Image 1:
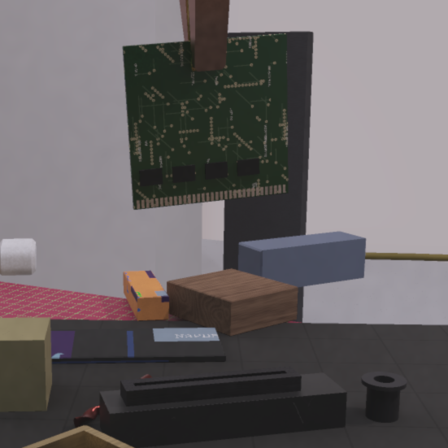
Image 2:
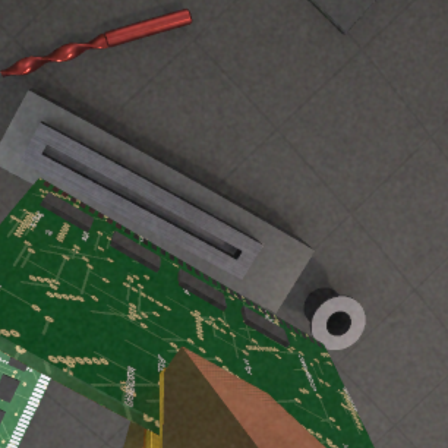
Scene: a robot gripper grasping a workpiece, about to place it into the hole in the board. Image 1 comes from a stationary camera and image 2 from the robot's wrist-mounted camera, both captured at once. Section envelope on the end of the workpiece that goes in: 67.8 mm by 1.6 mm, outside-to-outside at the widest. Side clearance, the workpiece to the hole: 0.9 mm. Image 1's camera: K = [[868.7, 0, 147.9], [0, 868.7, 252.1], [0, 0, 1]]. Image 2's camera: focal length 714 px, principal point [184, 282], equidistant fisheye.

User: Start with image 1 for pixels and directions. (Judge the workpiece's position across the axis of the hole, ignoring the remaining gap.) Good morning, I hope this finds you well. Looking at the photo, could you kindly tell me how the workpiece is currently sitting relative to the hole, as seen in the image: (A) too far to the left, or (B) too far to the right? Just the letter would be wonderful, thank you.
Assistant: A

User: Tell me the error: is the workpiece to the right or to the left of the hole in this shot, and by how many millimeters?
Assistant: To the left, 1 millimeter

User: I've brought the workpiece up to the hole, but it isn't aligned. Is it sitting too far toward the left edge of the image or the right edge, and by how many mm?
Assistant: The left edge, 1 mm

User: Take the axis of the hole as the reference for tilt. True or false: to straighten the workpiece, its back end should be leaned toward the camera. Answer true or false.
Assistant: false

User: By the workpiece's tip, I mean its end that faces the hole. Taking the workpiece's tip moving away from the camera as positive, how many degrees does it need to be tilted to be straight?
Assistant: -6°

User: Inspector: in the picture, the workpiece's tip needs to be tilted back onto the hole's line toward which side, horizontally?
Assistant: Left

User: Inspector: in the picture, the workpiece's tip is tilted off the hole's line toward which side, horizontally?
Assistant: Right

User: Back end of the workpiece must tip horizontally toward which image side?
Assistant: Right

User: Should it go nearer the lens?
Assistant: Yes

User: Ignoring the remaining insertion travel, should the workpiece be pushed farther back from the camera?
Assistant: No.

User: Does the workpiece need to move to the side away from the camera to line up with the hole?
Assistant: No
